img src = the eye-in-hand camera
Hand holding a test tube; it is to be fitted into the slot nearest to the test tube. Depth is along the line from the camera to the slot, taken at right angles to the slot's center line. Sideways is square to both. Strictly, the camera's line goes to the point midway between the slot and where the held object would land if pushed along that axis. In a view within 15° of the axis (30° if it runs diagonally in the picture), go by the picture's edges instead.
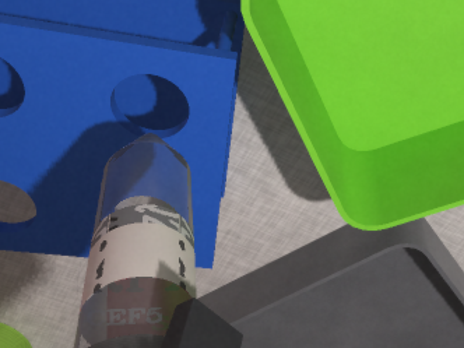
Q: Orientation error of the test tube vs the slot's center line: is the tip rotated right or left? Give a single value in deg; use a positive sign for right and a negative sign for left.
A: -7

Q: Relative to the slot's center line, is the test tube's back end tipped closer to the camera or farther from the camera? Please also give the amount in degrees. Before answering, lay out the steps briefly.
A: Tip at [150, 141]
50 mm back along its center line: [144, 239]
If it were straight, that would be at [111, 252]
The difference has a component of 19.0 px closer to the camera
At about 2.87 px/mm, that's 19.0 / 2.87 = 6.6 mm
Its back end leans asin(6.6 / 50) = 8° that way, so its tip points farther from the camera
So: 8 deg closer

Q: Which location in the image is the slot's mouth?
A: [150, 107]

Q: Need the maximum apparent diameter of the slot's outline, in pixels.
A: 80

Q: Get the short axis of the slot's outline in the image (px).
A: 63

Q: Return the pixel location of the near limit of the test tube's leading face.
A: [153, 133]

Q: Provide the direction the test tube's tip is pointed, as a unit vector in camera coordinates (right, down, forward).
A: [-0.27, -0.51, 0.82]

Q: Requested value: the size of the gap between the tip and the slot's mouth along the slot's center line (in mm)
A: 20.7

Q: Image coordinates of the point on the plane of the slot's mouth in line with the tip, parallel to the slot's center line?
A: [162, 107]

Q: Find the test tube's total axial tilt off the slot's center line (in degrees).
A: 11
